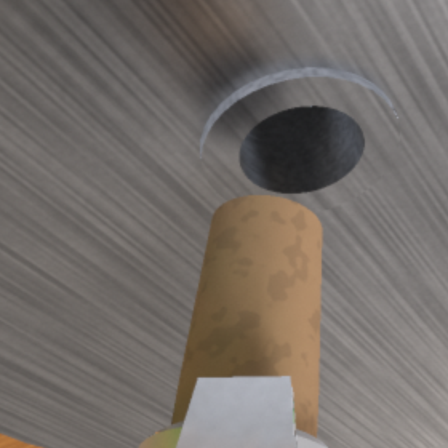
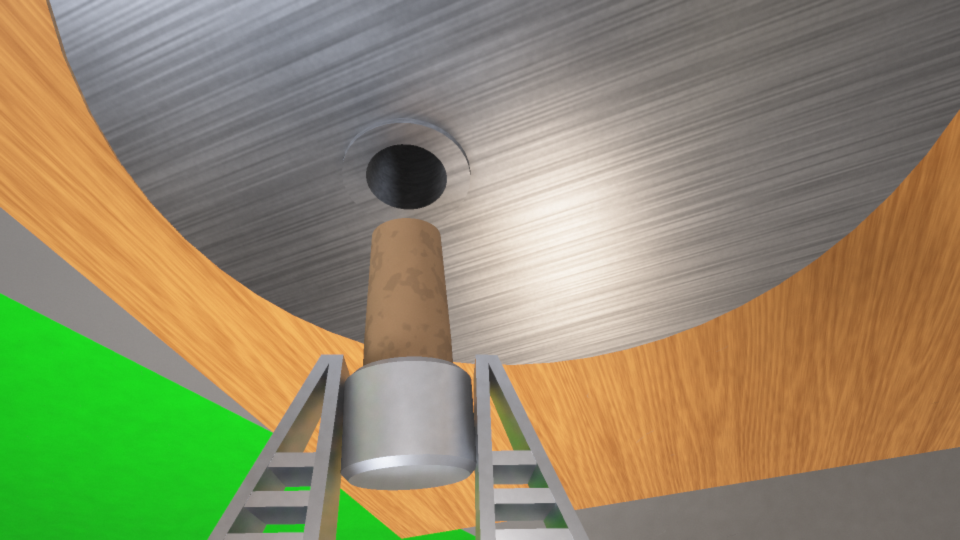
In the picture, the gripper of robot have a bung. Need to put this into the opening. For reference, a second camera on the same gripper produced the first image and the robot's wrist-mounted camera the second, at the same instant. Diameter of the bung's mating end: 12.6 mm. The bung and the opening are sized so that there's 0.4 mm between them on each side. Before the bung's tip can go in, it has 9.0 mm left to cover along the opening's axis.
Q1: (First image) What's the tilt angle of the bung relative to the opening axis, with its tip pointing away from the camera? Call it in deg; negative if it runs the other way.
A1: -2

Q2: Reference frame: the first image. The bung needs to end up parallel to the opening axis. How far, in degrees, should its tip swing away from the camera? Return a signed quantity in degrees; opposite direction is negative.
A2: +2

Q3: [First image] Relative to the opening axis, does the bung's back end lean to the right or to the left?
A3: left

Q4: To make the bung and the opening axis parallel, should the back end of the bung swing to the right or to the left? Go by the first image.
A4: right

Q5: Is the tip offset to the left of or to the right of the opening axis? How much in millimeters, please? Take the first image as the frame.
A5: 5.1 mm left

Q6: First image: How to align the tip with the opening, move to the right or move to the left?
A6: right
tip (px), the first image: x=267, y=227
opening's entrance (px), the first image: x=302, y=152
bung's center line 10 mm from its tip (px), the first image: x=257, y=315
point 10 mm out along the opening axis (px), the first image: x=319, y=226
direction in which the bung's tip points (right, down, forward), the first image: [0.04, -0.86, 0.51]
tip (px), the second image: x=406, y=237
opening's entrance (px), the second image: x=406, y=178
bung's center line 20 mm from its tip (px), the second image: x=408, y=353
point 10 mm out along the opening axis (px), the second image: x=403, y=217
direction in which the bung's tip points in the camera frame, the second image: [-0.07, -0.86, 0.50]
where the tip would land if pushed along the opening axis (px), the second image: x=409, y=202
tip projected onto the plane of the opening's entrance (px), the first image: x=254, y=161
